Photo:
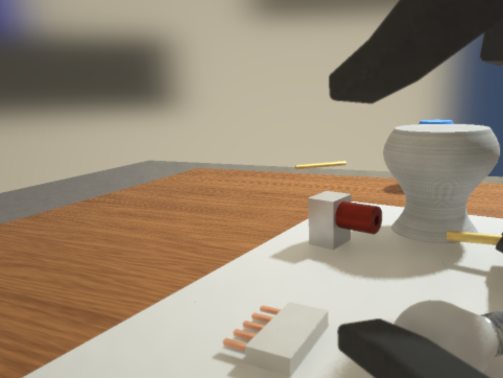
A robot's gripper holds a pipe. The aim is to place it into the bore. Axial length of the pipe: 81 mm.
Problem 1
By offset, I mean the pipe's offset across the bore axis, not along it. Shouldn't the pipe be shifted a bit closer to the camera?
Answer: Yes

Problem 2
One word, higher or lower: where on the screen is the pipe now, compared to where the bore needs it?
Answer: lower

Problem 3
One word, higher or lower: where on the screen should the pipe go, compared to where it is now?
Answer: higher

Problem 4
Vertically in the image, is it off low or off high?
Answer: Low

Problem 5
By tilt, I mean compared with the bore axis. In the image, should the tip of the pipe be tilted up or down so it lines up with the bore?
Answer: up
